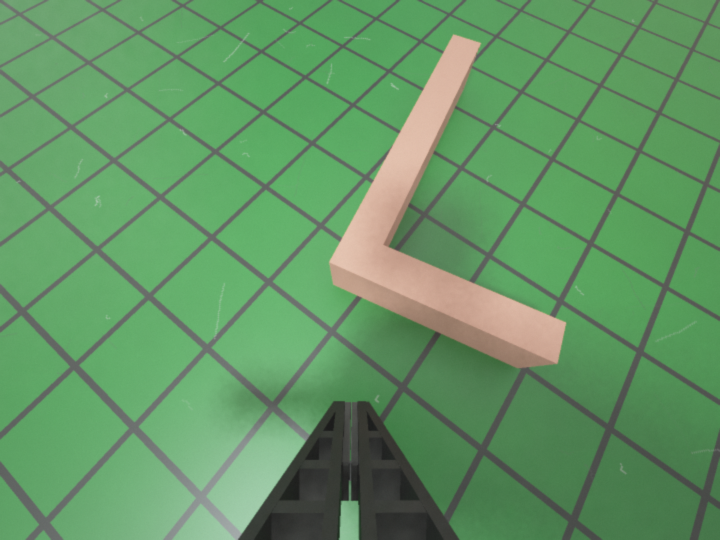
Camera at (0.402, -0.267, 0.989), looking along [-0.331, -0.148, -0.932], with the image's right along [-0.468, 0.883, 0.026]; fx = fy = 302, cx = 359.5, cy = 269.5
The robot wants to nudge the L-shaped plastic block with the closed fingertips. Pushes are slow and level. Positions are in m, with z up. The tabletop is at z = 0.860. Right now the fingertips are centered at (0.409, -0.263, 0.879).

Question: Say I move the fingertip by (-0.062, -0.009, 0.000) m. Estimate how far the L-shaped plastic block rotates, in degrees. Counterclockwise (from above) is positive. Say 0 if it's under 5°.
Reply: 0

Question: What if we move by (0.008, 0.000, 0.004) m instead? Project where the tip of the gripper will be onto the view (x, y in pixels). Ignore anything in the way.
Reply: (339, 440)
